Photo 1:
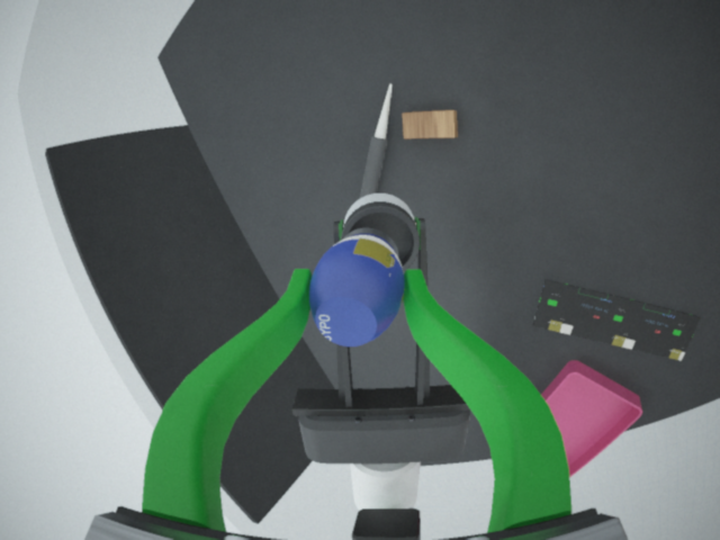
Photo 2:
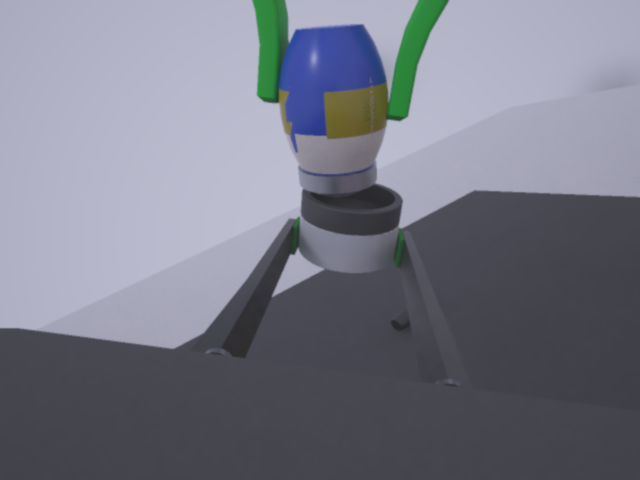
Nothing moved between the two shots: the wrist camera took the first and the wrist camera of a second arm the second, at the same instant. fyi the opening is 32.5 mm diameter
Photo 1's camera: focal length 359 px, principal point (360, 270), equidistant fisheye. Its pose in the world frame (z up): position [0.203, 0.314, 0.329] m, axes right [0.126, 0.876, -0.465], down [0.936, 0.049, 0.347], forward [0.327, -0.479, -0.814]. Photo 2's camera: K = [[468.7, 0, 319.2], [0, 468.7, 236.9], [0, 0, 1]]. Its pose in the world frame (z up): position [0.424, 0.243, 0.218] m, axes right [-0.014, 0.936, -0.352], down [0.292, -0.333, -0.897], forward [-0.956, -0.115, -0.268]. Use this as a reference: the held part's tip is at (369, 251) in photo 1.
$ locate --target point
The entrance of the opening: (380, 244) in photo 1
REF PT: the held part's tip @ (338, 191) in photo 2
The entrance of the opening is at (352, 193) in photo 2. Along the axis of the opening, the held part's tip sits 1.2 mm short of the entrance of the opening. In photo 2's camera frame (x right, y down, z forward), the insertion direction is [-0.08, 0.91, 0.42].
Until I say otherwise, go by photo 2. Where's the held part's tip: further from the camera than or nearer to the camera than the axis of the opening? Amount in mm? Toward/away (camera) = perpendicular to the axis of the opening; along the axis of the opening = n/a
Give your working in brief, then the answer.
Photo 2: leading end at (338, 191), opening at (352, 193)
Photo 1: leading end at (369, 251), opening at (380, 244)
Let g be the gap along the axis, d the offset away from photo 2's camera, and s the offset to the right in photo 2
s ≈ -5.2 mm
In photo 2 it looks 0.2 mm out along the axis: 0.95 g + 0.32 d = 0.2
In photo 1 it looks 3.2 mm out along the axis: 0.39 g - 0.92 d = 3.2
Solving: g = 1.2 mm, d = -3.0 mm
Final answer: 3.0 mm nearer
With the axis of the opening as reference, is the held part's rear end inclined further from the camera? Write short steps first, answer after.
If it were straight, the held part would be seen about 71° from end-on
It's seen about 70° from end-on
Its rear end leans 71 - 70 = 1° nearer to the camera, so its leading end points further from the camera
Final answer: No
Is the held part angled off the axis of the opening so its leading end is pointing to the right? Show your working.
Leading end at (338, 191)
50 mm back along its center line: (330, 47)
If it were straight, that would be at (352, 47)
The difference has a component of 21.9 px to the left
At about 3.05 px/mm, that's 21.9 / 3.05 = 7.2 mm
Its rear end leans asin(7.2 / 50) = 8° that way, so its leading end points to the right
Final answer: Yes
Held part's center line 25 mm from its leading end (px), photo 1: (361, 277)
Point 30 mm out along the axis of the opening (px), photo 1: (381, 273)
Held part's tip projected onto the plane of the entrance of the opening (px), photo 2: (338, 195)
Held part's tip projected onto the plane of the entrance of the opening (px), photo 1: (369, 250)
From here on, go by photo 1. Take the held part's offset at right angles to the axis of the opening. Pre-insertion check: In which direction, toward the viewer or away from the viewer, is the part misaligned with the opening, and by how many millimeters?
Away from the viewer, 3.1 mm
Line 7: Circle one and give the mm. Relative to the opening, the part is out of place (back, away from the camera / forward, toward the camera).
Back, away from the camera, 3.1 mm
